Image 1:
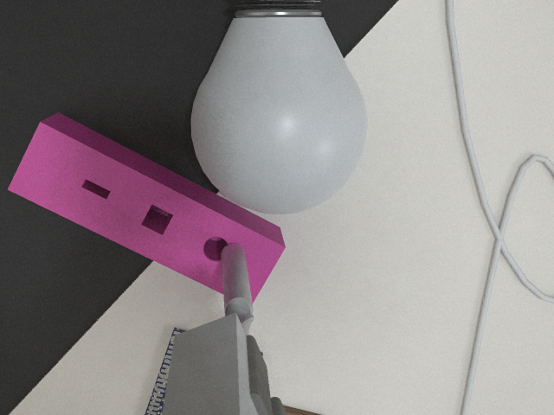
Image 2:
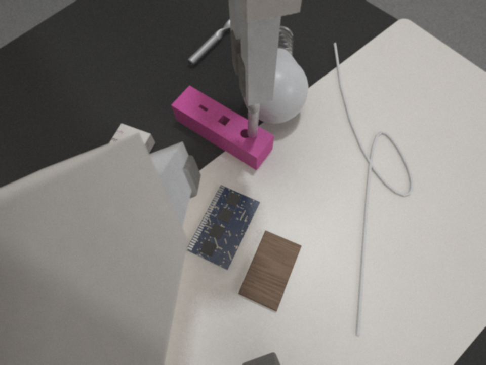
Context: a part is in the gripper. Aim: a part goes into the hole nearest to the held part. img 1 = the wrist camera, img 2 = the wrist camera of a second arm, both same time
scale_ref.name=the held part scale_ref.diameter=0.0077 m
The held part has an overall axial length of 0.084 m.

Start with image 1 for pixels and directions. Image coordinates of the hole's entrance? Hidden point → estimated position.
x=216, y=249

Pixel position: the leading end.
x=232, y=253

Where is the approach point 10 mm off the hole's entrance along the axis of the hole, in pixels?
x=215, y=259

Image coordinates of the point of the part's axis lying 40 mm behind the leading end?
x=239, y=315

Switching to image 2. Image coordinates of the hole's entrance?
x=245, y=133

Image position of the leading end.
x=252, y=133

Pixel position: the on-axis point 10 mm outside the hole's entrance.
x=245, y=126

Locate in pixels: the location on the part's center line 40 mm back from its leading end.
x=253, y=107

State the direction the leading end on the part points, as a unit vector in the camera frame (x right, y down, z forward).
[0.00, 0.30, 0.95]

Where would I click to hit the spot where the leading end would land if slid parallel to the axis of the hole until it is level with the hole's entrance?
x=252, y=135

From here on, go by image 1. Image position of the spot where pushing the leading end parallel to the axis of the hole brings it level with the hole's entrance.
x=232, y=251

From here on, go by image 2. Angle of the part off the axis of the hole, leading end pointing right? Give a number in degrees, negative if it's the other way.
-1

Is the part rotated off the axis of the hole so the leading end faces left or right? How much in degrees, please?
left, 1°

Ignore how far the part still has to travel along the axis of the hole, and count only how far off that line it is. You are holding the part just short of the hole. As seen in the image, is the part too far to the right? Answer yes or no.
Yes

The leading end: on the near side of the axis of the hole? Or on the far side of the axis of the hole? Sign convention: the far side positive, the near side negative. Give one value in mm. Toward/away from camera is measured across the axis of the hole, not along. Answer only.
-1.6

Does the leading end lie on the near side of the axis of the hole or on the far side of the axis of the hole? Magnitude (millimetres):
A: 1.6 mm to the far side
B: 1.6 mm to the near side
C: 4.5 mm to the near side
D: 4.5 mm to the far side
B

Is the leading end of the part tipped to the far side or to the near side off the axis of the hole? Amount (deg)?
far side, 5°

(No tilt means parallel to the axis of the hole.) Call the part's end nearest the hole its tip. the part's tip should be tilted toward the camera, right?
yes
